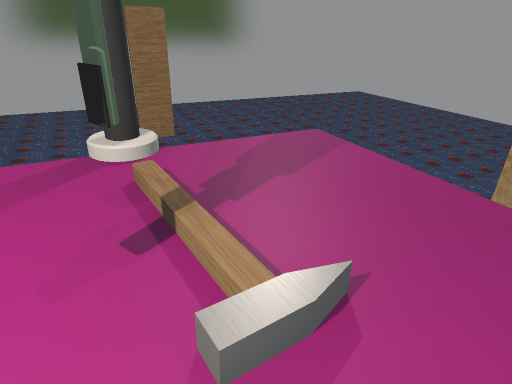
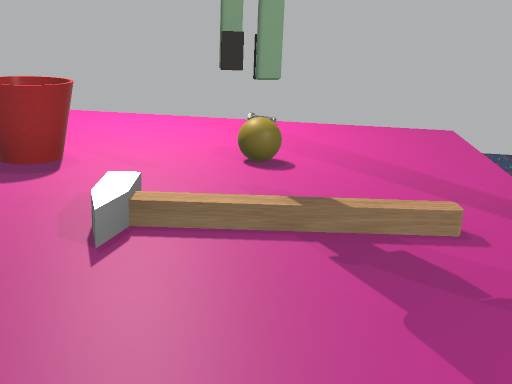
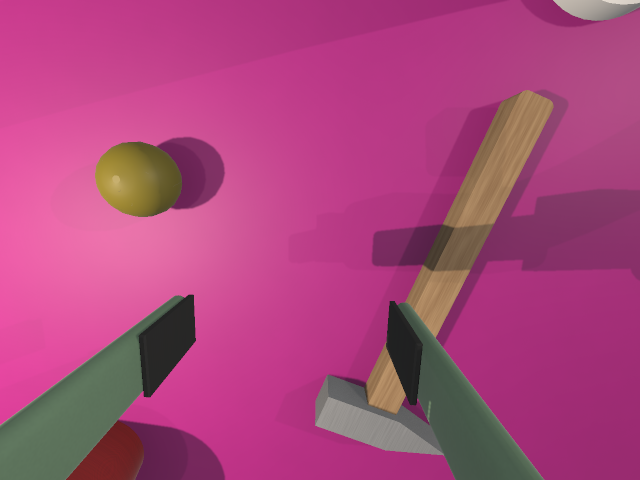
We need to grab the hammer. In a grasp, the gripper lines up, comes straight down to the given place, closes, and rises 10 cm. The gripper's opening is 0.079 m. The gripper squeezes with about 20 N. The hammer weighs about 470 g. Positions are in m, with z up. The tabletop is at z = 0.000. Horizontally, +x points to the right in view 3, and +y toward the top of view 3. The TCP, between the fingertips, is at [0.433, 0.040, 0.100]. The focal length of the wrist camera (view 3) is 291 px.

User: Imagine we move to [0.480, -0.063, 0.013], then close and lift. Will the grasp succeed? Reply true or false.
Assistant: true

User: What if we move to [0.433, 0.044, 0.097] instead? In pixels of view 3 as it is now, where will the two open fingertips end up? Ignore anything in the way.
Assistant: [197, 305] and [386, 311]

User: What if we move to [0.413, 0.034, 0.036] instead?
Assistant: [206, 282] and [332, 286]
